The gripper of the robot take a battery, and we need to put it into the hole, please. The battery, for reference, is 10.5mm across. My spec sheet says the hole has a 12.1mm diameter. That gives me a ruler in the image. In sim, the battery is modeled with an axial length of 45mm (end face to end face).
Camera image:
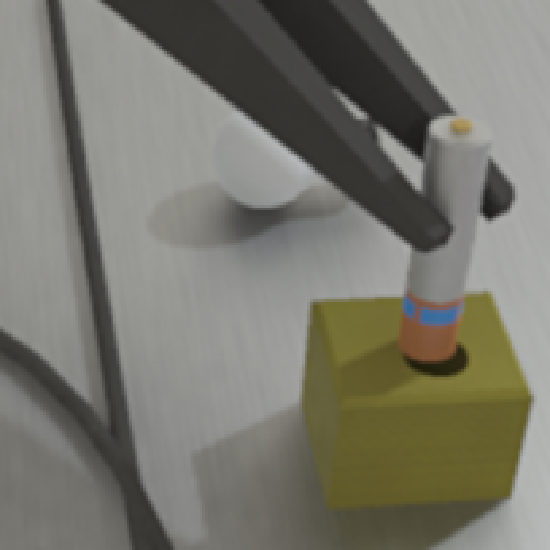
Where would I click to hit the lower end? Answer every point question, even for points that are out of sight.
(426, 346)
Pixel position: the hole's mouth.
(436, 356)
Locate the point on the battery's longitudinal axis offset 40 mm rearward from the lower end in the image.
(457, 150)
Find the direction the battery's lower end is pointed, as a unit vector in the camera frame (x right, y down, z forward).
[-0.02, 0.75, 0.66]
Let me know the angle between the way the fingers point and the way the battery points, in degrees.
72°
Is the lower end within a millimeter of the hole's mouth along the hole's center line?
Yes
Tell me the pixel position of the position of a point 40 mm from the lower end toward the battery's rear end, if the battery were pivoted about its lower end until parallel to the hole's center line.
(456, 157)
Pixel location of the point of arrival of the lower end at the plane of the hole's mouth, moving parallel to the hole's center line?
(425, 348)
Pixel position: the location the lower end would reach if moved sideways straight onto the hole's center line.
(436, 353)
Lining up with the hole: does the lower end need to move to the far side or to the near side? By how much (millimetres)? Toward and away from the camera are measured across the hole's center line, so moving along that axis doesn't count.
Near side, 2 mm
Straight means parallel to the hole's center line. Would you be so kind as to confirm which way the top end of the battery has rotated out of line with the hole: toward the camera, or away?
Away
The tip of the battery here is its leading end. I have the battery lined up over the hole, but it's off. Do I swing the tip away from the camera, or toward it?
Away from the camera.
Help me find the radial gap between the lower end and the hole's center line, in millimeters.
3 mm
